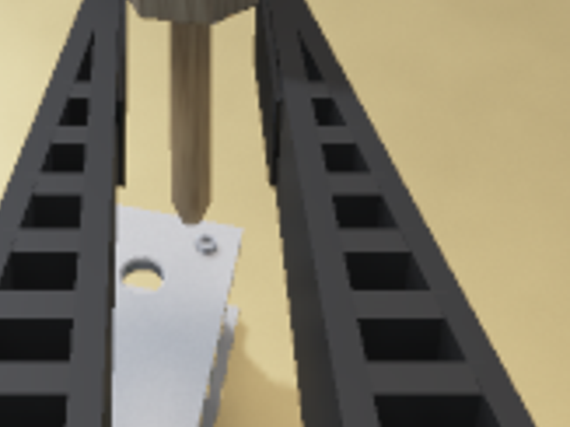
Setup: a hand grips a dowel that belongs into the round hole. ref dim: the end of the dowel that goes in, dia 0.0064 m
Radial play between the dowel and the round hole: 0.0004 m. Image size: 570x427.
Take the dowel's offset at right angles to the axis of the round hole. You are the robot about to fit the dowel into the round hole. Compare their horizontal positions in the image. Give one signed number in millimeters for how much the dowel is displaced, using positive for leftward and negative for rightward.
-8 mm

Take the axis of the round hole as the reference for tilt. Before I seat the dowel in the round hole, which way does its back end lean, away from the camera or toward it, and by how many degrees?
Away from the camera, by 13 degrees.

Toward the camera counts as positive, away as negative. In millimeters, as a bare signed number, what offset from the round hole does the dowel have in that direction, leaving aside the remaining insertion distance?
7

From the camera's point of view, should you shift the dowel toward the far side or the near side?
The far side
